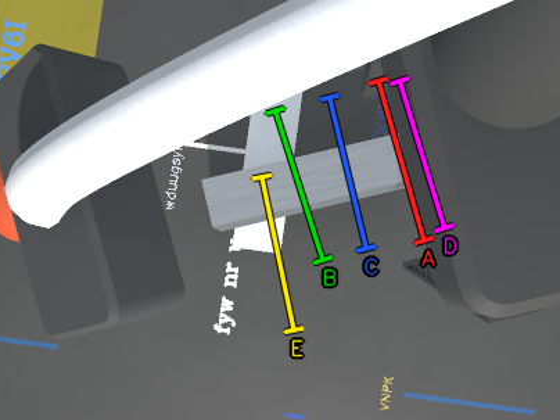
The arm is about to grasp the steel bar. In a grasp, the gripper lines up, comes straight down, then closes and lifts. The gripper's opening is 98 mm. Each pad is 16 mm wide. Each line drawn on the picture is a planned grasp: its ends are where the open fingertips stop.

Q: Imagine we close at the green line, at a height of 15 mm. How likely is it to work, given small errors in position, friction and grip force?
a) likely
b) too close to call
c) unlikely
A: a
